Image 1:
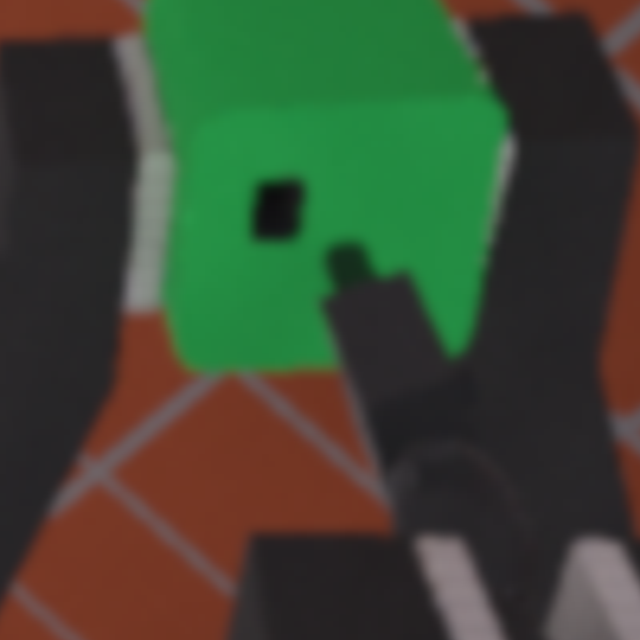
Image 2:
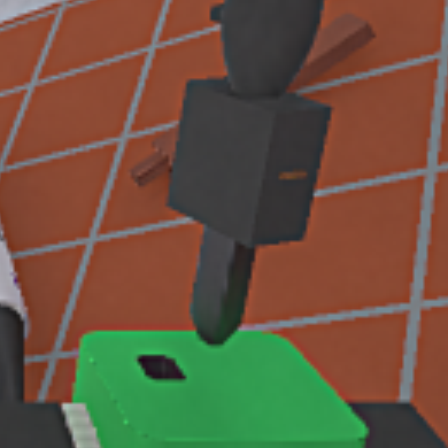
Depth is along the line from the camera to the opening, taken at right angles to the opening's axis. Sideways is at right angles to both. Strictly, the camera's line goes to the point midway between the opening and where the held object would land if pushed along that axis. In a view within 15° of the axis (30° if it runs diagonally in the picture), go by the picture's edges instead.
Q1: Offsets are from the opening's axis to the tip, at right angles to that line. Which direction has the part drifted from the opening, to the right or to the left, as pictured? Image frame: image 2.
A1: It has drifted to the right.
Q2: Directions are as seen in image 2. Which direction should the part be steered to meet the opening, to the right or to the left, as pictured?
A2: It should be steered to the left.
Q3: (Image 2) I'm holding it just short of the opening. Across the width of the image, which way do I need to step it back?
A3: To the left.
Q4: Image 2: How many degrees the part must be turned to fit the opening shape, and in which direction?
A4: 19° clockwise
